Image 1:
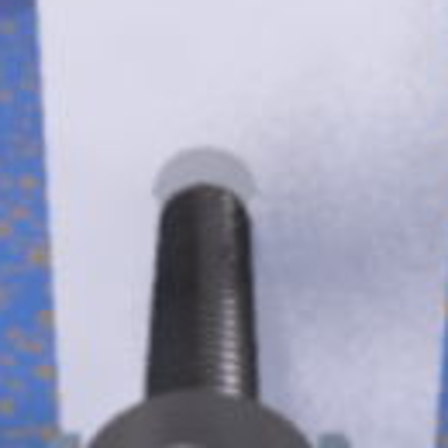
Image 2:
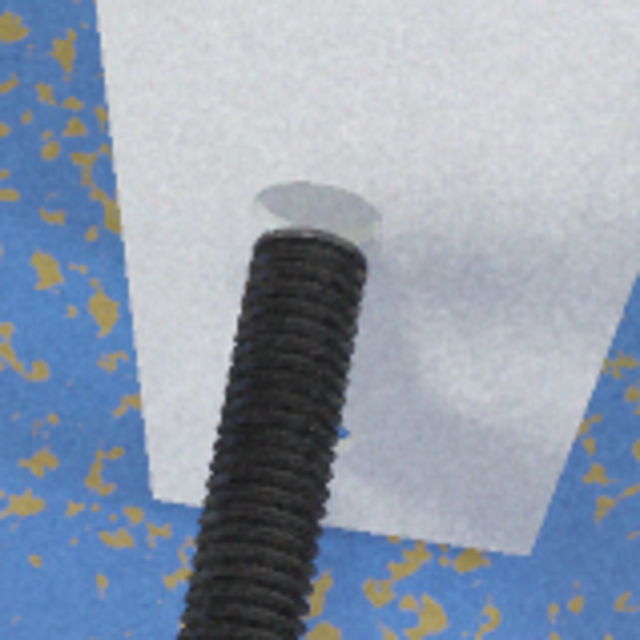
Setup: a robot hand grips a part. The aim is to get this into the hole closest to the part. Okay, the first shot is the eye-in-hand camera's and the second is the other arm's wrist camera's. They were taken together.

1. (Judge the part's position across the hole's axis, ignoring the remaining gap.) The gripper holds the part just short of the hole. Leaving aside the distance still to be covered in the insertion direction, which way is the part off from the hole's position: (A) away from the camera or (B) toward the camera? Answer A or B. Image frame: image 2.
A
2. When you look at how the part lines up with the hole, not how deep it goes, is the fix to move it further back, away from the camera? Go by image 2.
No
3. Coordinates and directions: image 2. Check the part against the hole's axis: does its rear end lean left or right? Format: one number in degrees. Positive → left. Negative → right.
0.6
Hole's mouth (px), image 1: [204, 192]
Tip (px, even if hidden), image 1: [204, 222]
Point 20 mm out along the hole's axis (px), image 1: [205, 253]
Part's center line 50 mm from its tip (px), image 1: [201, 409]
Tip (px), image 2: [310, 254]
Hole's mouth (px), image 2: [316, 215]
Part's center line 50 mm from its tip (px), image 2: [245, 614]
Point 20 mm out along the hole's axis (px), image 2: [293, 354]
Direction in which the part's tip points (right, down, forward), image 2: [0.17, -0.93, 0.33]
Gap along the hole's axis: 3.8 mm
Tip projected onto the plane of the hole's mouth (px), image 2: [315, 228]
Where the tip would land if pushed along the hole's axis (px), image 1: [204, 211]
